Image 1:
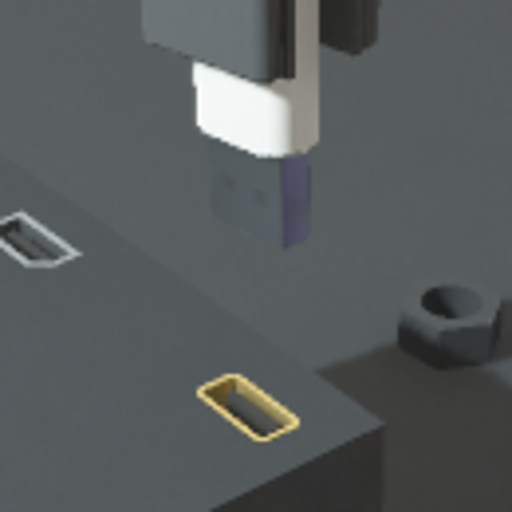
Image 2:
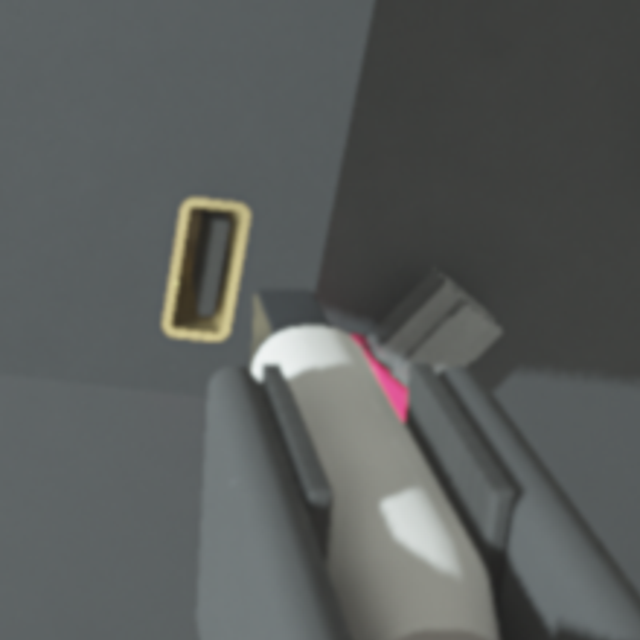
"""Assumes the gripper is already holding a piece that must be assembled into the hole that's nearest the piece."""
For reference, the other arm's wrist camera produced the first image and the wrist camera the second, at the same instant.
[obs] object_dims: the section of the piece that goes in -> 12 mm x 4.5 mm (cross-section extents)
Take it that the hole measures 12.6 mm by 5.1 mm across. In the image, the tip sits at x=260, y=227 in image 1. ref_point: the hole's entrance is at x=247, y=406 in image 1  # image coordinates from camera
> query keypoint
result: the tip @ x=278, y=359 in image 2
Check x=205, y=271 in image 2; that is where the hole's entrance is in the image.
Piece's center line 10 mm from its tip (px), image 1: x=258, y=149
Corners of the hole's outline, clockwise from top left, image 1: x=200, y=391, x=233, y=376, x=295, y=422, x=261, y=439
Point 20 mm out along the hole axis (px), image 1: x=241, y=267
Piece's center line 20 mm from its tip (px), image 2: x=324, y=471
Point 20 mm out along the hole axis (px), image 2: x=225, y=353
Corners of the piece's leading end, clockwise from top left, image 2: x=255, y=288, x=312, y=288, x=301, y=428, x=246, y=428
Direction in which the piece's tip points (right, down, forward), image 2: [0.00, -0.39, 0.92]
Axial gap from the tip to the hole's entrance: 23.3 mm
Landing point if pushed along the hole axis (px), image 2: x=247, y=262
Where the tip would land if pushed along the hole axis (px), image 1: x=266, y=390
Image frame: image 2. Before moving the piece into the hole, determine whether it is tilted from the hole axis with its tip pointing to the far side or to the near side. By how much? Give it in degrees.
Far side, 1°
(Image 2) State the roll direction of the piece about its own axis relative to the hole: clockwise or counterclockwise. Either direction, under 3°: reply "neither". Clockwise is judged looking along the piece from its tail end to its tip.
Counterclockwise
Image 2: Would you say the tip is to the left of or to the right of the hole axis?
Right
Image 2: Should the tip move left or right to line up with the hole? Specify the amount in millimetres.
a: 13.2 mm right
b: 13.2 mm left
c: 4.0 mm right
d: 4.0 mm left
d
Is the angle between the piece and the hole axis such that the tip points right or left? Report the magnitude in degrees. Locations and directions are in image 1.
0°
